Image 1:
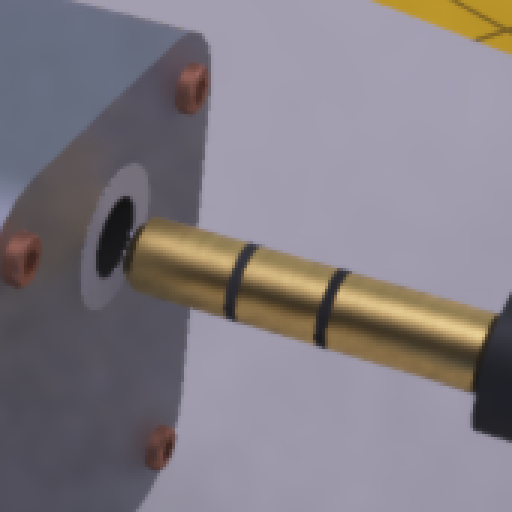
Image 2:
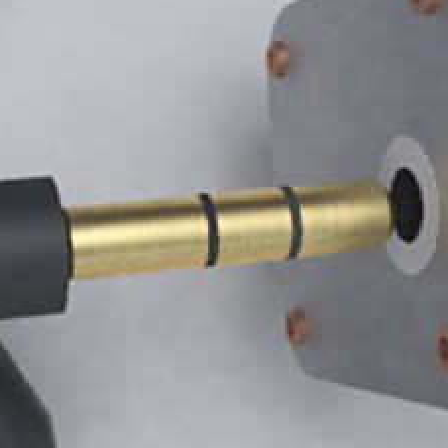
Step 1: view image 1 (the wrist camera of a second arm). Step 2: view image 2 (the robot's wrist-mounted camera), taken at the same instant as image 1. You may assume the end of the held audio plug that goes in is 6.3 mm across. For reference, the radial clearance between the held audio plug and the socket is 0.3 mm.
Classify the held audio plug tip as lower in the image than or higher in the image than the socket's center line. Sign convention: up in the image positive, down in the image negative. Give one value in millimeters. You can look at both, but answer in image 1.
-0.6

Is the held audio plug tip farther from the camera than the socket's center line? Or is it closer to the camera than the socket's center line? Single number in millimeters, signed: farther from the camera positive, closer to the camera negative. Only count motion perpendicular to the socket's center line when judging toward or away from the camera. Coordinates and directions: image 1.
1.0

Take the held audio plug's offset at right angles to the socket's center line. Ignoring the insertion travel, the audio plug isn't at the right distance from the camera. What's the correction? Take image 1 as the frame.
Bring it closer to the camera.
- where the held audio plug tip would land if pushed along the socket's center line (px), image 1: (116, 245)
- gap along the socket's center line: 1.6 mm
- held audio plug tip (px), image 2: (384, 213)

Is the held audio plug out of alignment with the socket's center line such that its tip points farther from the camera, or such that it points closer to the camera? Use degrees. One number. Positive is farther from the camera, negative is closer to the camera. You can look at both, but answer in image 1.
-1

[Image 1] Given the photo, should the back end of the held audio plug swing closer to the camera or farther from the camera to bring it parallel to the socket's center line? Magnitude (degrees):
1° closer
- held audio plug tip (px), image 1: (135, 251)
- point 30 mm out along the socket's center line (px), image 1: (474, 345)
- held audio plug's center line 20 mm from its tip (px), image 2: (169, 233)
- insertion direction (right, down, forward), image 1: [-0.86, -0.30, 0.41]
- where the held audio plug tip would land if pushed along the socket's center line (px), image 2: (401, 211)
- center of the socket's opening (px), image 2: (406, 205)
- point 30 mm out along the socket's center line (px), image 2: (76, 227)
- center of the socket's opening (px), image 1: (114, 237)
